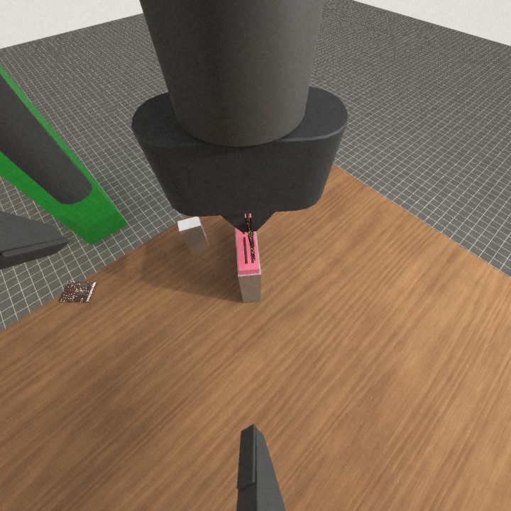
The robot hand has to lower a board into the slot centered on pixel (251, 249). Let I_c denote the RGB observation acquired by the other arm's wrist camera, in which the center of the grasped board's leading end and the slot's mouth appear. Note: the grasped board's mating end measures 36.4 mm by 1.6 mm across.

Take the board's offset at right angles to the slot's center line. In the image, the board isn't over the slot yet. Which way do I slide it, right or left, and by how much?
Left, 3.1 mm
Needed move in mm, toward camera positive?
-12.3 mm
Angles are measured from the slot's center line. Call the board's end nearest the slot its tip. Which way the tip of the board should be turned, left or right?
It should be turned to the left.
